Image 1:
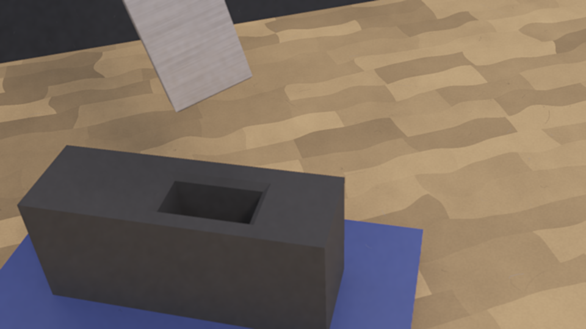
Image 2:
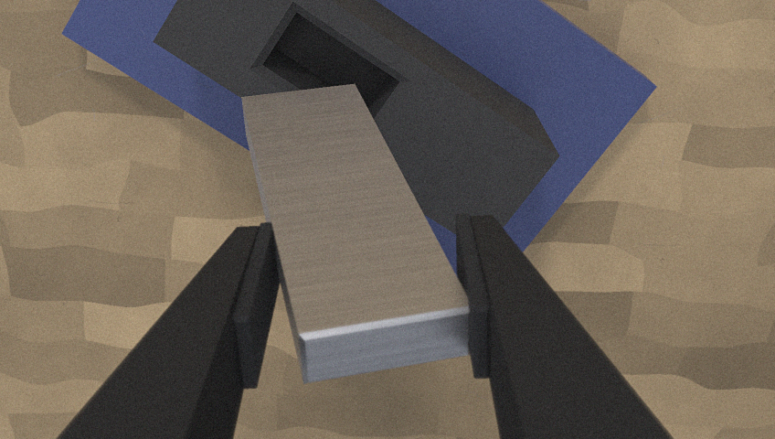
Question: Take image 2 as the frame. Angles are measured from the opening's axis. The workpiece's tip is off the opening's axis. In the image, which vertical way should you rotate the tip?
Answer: Down

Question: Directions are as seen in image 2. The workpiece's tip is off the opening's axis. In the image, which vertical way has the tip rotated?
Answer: Up

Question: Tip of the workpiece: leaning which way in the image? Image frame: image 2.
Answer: Left

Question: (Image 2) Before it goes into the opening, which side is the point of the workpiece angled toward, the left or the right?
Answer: It's angled toward the left.

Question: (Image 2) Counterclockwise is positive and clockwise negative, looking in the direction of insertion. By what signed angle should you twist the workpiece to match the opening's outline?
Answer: -37°

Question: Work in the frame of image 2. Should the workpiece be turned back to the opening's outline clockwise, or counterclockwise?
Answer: clockwise

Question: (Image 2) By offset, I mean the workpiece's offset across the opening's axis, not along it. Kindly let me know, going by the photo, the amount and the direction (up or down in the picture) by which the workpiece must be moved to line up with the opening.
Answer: Down, 3.0 mm

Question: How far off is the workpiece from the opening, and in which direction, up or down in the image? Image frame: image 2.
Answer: 3.0 mm up

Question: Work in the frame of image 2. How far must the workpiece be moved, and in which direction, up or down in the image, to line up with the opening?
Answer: 3.0 mm down

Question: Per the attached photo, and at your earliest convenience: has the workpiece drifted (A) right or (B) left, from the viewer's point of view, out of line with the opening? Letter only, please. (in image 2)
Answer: B

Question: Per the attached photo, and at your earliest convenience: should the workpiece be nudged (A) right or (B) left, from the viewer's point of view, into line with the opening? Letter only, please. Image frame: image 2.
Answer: A
